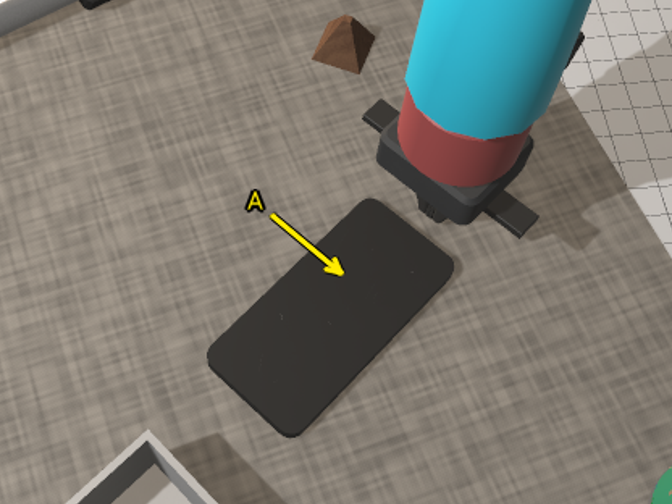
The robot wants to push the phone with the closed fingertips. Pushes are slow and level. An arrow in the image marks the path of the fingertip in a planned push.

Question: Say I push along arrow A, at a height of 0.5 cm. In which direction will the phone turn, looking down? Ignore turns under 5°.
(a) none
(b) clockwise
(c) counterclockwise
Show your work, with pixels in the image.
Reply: The push goes from (272, 216) to (340, 272).
In the image, it goes mostly right.
The center of mass is at (332, 311).
The push's line passes above the center of mass.
Pushing right, above the center of mass, turns it clockwise.
Answer: b
